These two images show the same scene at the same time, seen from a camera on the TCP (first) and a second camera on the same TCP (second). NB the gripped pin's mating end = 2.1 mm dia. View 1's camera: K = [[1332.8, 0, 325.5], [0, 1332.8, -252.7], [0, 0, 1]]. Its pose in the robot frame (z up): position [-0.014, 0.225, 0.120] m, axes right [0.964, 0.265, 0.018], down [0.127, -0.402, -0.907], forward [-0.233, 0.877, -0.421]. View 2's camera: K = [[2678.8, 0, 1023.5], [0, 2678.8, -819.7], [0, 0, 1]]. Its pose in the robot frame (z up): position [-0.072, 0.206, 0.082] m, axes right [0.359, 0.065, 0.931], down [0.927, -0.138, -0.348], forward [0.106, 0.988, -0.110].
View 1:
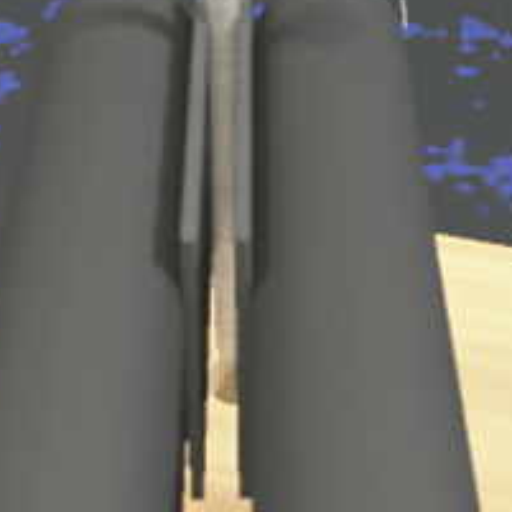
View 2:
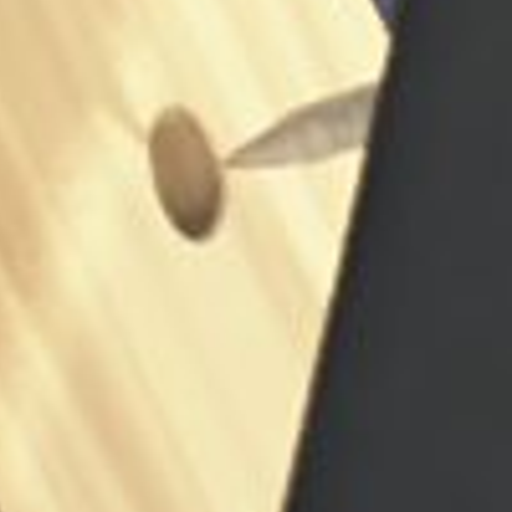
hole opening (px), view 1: (237, 376)
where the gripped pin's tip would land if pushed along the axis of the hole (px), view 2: (173, 180)
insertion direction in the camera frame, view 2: [-0.93, 0.35, 0.11]
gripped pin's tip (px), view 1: (229, 370)
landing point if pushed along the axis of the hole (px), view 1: (229, 388)
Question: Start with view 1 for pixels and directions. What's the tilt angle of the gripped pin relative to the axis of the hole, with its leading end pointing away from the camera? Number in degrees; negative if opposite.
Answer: 0.0
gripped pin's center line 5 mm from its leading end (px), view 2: (347, 121)
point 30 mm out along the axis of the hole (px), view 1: (233, 72)
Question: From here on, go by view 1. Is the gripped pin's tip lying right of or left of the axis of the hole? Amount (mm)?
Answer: left, 0.6 mm
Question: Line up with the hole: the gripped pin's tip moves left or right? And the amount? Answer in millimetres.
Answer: right, 0.6 mm
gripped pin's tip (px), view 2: (222, 164)
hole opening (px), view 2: (188, 169)
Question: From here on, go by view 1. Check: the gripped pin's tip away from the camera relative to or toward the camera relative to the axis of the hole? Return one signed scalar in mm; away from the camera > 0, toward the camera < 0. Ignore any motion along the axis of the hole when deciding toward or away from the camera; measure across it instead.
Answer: -1.1
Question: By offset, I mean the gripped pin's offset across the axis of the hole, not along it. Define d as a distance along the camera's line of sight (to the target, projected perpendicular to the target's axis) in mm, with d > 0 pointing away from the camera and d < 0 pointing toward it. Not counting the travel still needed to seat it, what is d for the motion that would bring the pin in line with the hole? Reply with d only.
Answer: 1.1
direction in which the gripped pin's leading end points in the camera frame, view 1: [-0.02, 0.91, 0.42]
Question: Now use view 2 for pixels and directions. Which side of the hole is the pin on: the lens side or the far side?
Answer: the lens side
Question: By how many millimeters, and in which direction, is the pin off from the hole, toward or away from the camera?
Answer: 1.2 mm toward the camera
